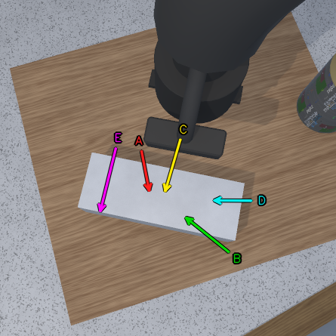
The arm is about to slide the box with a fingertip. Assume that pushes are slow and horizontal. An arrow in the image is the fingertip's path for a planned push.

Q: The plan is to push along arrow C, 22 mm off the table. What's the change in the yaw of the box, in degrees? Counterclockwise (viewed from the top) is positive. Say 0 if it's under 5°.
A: 0
